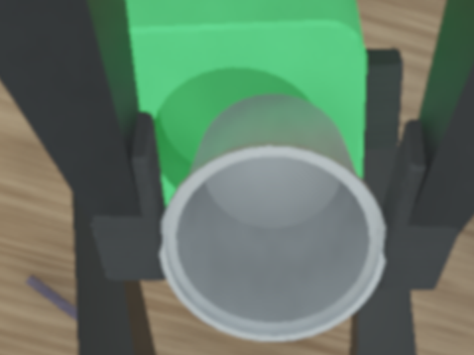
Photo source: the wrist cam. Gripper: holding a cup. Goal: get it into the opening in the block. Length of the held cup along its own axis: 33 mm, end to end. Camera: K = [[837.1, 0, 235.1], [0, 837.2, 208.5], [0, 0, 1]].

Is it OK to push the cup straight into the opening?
Not yet. Tilt the cup's tail end 9° to the far side, pivoting on its leading end. Move the cup 7.0 mm left and 1.9 mm to the near side. Then guide it straight in.
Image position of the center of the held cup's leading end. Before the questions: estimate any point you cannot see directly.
[272, 164]
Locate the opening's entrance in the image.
[238, 144]
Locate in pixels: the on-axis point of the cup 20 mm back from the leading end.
[272, 212]
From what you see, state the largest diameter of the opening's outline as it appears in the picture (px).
173
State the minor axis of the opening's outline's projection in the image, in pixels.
145
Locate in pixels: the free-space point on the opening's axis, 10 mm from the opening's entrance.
[236, 173]
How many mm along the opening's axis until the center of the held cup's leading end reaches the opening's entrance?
3.8 mm
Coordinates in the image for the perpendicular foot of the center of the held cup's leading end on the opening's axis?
[237, 155]
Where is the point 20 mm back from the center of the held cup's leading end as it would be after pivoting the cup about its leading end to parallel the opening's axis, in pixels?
[271, 227]
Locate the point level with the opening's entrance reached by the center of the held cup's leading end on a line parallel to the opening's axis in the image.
[272, 153]
